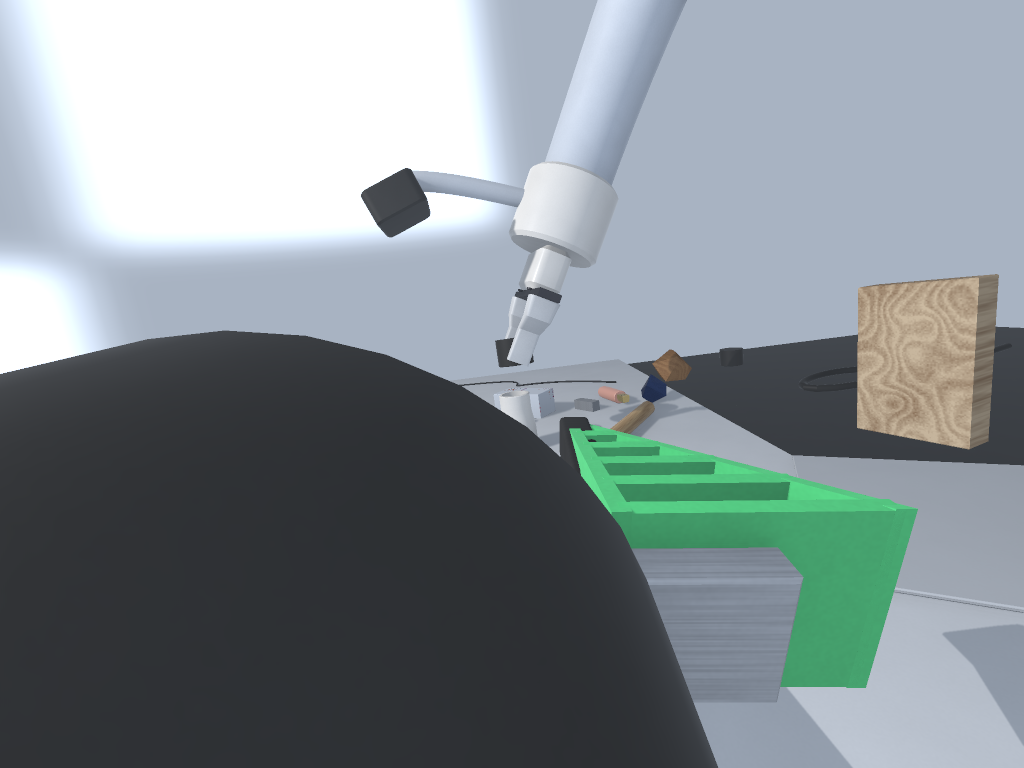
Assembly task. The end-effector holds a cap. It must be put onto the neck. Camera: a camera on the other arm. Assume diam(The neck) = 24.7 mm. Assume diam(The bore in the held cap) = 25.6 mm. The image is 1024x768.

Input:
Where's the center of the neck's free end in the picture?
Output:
(514, 393)
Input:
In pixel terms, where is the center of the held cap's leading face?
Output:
(516, 364)
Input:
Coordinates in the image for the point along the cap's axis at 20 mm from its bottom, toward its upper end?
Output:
(512, 339)
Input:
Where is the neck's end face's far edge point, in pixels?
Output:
(513, 390)
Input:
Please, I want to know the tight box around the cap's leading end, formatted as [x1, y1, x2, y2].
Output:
[498, 361, 533, 367]
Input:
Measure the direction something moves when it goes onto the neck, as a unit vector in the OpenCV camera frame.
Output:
[0.13, 0.98, 0.17]
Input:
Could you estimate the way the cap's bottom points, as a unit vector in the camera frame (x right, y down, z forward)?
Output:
[0.14, 0.98, 0.12]
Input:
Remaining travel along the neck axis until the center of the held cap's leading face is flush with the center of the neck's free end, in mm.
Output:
23 mm
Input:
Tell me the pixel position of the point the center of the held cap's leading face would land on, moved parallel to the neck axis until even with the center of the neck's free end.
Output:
(520, 392)
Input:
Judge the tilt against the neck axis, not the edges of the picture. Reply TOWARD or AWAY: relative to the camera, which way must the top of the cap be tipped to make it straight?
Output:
TOWARD
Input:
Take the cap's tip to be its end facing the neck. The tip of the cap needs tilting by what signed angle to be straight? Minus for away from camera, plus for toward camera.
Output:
-3°
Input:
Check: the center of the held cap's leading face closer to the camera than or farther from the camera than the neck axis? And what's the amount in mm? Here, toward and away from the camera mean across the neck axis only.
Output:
Unclear from this view: probably between 11 mm closer and 7 mm farther. I'd look again from closer, or from another side.
